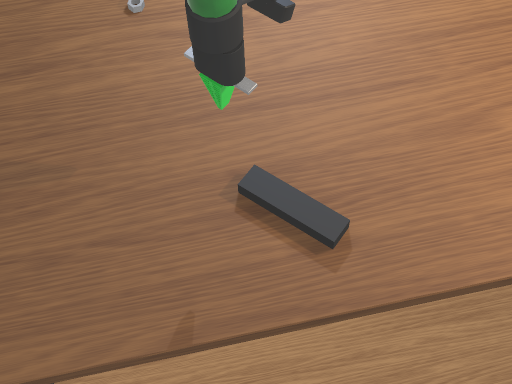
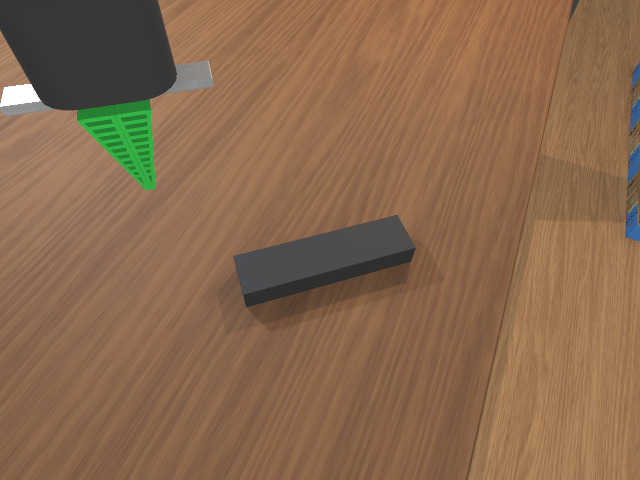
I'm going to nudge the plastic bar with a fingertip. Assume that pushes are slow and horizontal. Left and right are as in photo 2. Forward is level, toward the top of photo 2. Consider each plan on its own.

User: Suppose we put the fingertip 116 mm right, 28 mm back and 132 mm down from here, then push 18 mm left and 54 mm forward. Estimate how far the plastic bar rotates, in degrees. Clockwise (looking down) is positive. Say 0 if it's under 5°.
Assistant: 24

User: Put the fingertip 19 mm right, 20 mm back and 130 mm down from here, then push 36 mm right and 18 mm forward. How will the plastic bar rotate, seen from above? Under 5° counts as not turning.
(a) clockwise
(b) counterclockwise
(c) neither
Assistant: c

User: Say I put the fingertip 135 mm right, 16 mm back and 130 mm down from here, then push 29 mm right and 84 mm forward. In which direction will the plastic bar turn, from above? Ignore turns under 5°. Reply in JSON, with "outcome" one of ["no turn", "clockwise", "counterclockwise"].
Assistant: {"outcome": "counterclockwise"}
